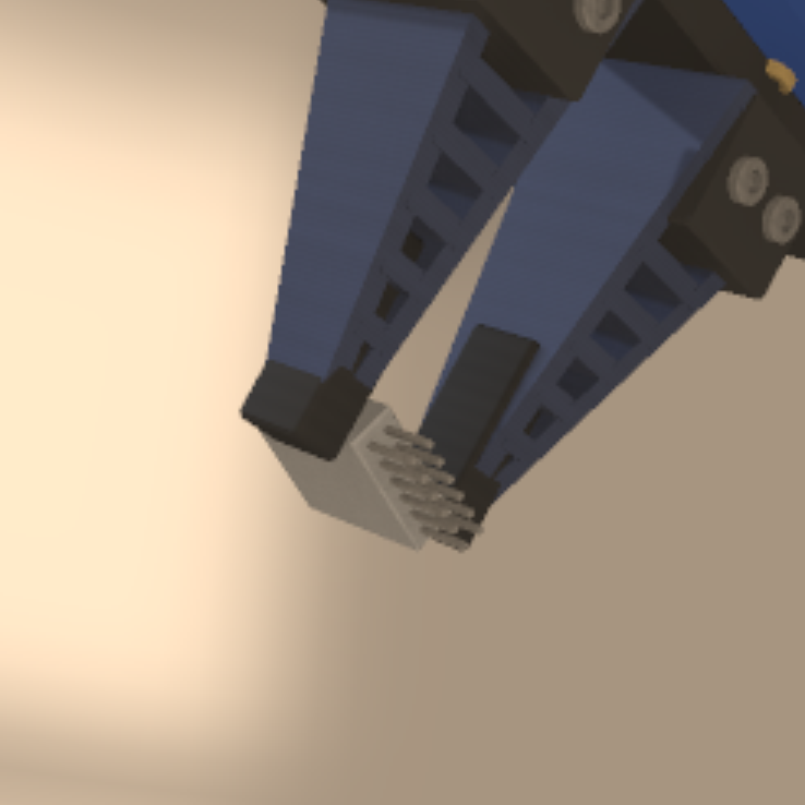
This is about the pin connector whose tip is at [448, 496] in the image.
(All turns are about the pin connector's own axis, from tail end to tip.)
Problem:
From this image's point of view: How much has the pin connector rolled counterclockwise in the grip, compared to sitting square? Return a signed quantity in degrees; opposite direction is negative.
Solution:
-20
